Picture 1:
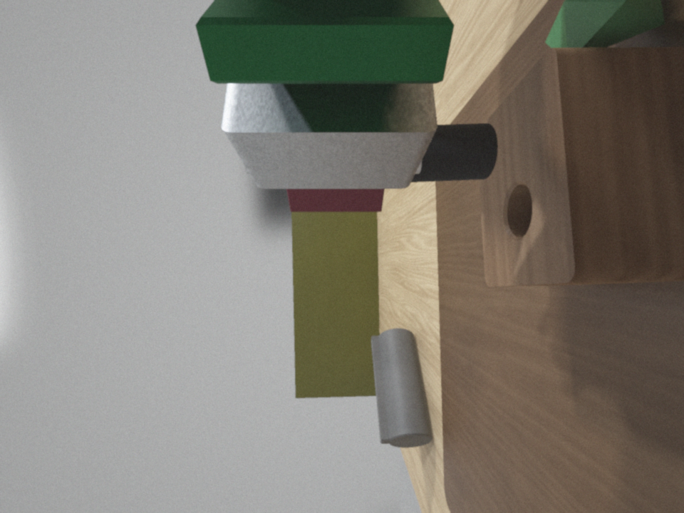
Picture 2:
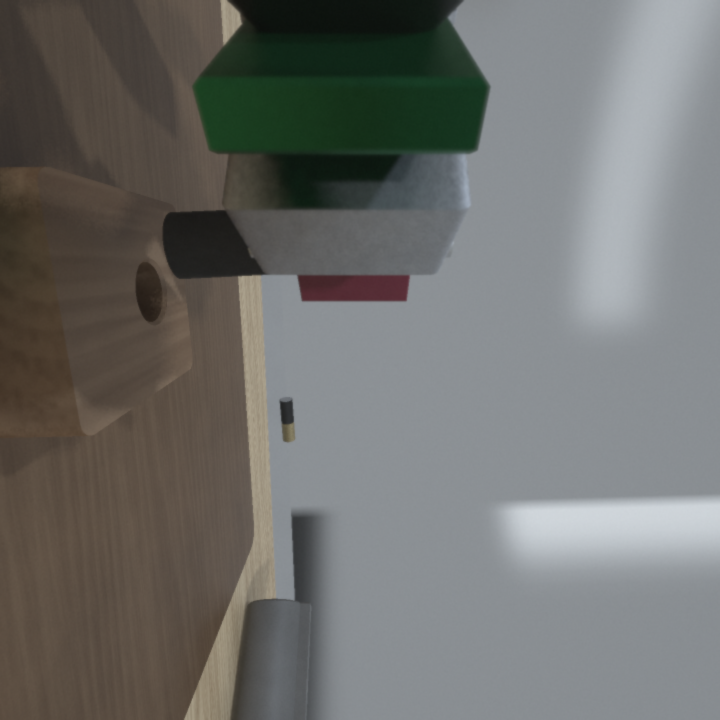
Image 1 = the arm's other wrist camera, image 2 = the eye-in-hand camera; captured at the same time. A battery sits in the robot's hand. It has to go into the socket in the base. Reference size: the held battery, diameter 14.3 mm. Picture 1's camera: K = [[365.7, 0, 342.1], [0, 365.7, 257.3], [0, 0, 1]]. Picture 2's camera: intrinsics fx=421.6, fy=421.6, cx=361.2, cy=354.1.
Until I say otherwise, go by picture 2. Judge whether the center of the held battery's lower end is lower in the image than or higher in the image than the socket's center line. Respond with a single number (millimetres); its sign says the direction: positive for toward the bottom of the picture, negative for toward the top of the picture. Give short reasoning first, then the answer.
Tip at [175, 246], socket at [152, 292]
Gap along the axis ≈ 12.5 mm
Pushed straight in, it lands at [117, 247]
Its miss has a component of 45.4 px toward the top of the picture
Scale that way ≈ 4.31 px/mm
Offset = 45.4 / 4.31 = 10.5 mm
Answer: -10.5

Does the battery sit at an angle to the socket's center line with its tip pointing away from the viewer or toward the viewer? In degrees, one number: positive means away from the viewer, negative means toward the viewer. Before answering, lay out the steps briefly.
If it were straight, the battery would be seen about 68° from end-on
It's seen about 70° from end-on
Its back end leans 70 - 68 = 2° away from the viewer, so its tip points toward the viewer
Answer: -2

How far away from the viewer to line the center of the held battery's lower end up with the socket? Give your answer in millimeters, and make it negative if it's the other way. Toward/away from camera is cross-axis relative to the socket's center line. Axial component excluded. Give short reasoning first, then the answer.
Picture 2: tip at [175, 246], socket at [152, 292]
Picture 1: tip at [486, 151], socket at [516, 211]
Let g be the gap along the axis, d the offset away from picture 2's camera, and s the offset downward in picture 2
s ≈ -10.5 mm
In picture 2 it looks 5.3 mm out along the axis: 0.91 g + 0.42 d + 0.02 s = 5.3
In picture 1 it looks -15.7 mm across the axis (down is positive): 0.98 d + 0.2 s = -15.7
Solving: g = 12.5 mm, d = -13.9 mm
Answer: 13.9
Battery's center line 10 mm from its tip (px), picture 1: [448, 153]
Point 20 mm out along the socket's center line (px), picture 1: [448, 212]
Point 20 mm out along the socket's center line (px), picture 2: [230, 290]
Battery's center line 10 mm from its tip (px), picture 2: [220, 244]
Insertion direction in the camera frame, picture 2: [-1.00, 0.02, -0.02]
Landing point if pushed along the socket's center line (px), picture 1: [532, 151]
